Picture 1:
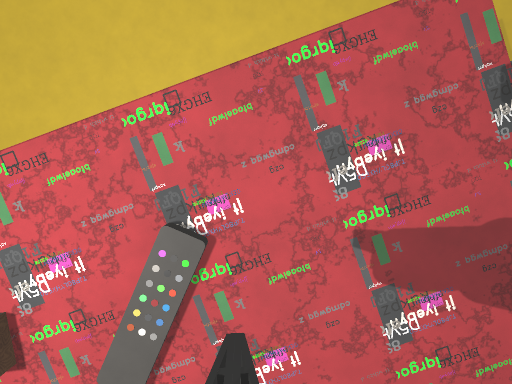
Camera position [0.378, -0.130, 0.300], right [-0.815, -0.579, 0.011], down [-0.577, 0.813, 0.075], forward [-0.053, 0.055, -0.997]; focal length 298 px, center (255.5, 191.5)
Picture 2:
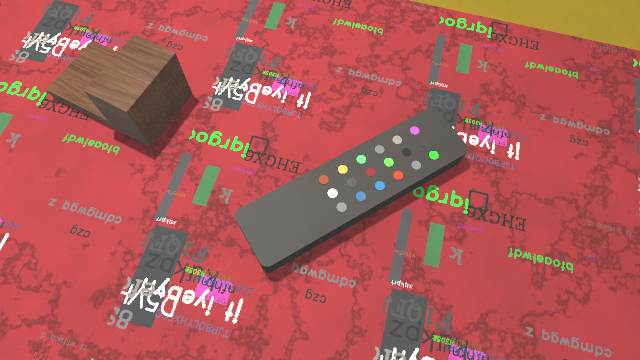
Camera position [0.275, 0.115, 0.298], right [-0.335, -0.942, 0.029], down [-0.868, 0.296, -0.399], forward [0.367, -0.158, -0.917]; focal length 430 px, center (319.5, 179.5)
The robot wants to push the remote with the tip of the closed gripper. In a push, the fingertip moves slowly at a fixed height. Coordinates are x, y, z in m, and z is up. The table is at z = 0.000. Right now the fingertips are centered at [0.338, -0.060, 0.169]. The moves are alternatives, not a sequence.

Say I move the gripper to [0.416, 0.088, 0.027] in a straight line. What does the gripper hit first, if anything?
Nothing

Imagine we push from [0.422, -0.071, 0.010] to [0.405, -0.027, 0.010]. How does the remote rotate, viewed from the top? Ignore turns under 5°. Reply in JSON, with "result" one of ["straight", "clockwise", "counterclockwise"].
{"result": "straight"}

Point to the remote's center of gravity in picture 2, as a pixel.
[355, 185]

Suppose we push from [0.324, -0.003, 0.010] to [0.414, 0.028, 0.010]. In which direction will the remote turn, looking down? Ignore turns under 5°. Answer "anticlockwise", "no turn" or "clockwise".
anticlockwise

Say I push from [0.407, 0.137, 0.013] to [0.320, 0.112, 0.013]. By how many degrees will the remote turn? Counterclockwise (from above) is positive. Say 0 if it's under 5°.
32

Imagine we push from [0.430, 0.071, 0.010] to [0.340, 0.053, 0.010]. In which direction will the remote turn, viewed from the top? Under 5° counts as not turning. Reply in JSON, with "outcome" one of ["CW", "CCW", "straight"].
{"outcome": "CCW"}

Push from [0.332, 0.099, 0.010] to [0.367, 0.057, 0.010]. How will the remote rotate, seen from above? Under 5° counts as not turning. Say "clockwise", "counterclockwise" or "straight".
clockwise

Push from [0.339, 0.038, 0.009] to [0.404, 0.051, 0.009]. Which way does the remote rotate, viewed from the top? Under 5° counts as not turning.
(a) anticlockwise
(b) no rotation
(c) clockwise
c

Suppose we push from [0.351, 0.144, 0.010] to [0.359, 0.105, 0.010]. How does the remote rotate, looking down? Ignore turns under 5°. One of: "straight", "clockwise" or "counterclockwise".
straight

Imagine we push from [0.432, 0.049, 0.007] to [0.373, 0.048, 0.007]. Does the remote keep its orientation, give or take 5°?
No

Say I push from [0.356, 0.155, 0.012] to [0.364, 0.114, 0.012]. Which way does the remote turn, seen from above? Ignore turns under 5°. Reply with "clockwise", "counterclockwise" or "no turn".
no turn

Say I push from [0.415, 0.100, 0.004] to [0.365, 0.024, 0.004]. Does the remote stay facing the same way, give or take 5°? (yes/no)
no

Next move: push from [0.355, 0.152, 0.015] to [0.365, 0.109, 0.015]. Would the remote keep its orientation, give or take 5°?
Yes

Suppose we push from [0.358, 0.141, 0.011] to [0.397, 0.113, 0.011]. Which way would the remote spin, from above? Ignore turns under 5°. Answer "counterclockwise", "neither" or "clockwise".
clockwise
